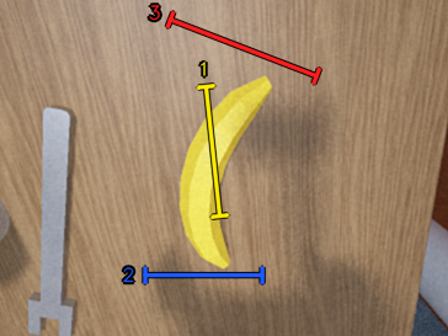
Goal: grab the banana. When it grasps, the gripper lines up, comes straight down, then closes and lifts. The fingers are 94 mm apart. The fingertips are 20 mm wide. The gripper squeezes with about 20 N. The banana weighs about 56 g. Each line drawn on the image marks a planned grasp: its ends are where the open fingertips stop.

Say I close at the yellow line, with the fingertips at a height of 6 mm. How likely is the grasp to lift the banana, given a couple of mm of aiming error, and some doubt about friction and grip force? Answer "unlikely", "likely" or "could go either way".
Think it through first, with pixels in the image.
Open fingertips: (206, 86) and (219, 216)
Way in: a finger hits the banana at (207, 228).
Answer: unlikely
